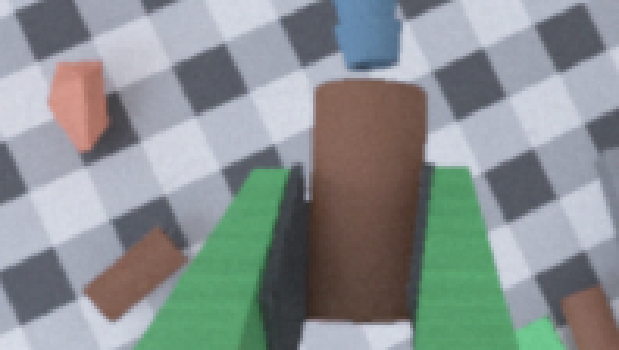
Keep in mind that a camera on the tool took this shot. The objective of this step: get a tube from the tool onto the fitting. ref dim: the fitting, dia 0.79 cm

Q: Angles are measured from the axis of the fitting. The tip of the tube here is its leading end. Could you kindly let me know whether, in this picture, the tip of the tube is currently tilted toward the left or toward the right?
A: The tip is tilted toward the right.
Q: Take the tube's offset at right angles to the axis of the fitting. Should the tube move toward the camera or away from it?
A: away
